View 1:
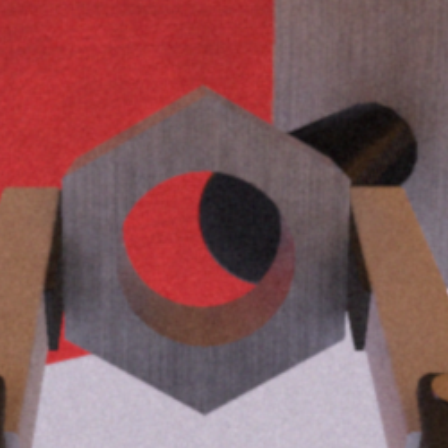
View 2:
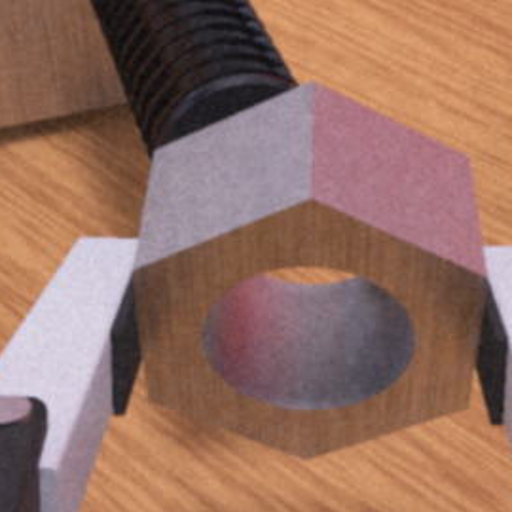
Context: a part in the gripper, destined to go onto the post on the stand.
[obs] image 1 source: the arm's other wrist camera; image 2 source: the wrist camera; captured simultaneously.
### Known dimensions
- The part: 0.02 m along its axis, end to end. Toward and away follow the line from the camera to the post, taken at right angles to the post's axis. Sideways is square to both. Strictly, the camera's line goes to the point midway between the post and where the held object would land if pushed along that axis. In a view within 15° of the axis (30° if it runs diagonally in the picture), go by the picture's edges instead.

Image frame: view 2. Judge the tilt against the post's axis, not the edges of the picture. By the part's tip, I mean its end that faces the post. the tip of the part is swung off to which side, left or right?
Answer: right
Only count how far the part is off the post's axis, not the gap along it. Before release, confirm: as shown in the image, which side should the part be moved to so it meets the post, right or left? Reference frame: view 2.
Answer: Left
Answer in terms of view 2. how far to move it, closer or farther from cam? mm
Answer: closer, 2 mm
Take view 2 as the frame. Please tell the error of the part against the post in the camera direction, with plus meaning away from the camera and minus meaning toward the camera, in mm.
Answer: +2 mm
